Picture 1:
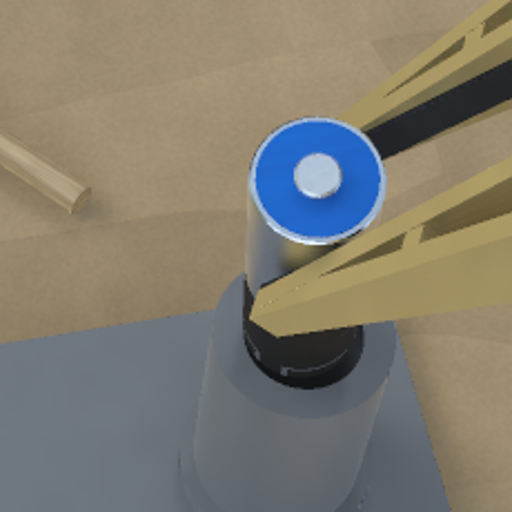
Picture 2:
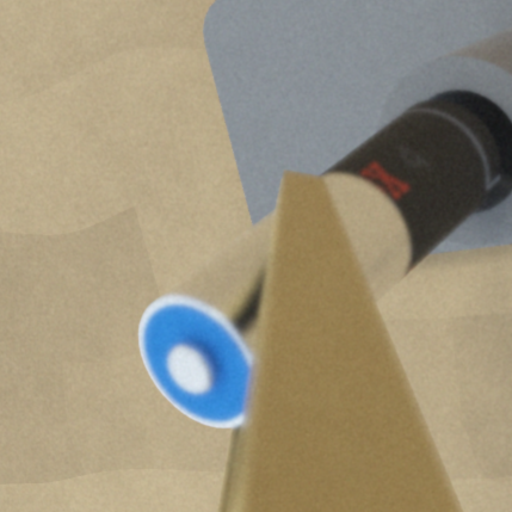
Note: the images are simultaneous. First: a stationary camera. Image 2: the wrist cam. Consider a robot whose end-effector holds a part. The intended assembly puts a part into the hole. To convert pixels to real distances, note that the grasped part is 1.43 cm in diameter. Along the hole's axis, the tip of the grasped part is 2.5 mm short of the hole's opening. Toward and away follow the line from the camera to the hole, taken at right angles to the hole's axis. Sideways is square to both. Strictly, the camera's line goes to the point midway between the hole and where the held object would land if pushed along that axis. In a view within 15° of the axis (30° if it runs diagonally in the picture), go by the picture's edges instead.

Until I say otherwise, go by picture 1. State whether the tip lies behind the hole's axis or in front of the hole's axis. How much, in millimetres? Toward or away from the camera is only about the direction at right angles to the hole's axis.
0 mm

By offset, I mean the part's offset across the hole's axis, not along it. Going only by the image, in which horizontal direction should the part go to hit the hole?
Rightward

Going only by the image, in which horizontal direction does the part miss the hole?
Leftward

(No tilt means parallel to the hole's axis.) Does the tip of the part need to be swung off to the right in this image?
No.

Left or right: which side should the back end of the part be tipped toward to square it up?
Right

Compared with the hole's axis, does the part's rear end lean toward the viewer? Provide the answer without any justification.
yes

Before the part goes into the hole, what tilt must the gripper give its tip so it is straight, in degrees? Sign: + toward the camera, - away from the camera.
+11.0°
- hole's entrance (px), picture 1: x=303, y=334
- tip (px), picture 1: x=299, y=323
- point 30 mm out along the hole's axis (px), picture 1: x=332, y=213
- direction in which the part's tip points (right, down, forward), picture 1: [0.06, 0.35, 0.94]
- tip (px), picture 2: x=447, y=154
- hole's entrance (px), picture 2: x=462, y=152
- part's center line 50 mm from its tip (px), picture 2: x=196, y=364
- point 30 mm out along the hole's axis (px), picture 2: x=342, y=218
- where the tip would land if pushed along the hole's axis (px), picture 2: x=456, y=149
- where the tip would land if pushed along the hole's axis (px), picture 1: x=297, y=332

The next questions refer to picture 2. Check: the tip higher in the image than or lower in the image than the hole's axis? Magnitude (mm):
higher, 1 mm

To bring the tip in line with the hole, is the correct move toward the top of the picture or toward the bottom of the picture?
down
